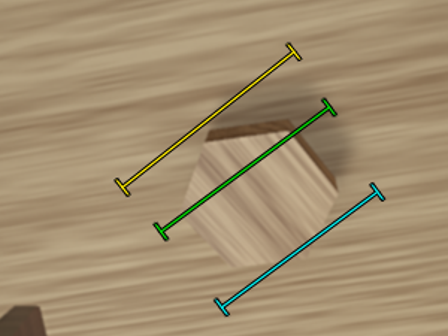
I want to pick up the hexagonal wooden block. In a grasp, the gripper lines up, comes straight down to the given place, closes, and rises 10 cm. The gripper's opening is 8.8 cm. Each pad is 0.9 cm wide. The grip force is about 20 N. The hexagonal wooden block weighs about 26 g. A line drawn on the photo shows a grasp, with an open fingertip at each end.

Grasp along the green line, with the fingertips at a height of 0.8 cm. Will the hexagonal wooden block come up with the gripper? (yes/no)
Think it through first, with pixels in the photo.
Open fingertips: (161, 231) and (329, 107)
Way in: clear.
The fingers overlap it by 0.8 cm from their tips.
Width at the pads: 5.5 cm
Once gripped, the pads press on it head-on.
Weight: about 26 g
Center of mass: (258, 195), 1.2 cm horizontally from the middle of where it's gripped
The pads can hold that.
Answer: yes
